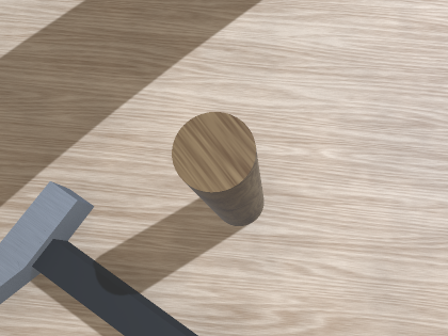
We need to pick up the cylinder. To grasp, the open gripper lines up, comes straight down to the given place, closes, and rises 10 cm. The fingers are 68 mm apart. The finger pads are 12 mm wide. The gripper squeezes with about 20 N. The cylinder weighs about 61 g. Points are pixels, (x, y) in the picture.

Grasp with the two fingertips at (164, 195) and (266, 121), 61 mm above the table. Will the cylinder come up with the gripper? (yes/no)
yes
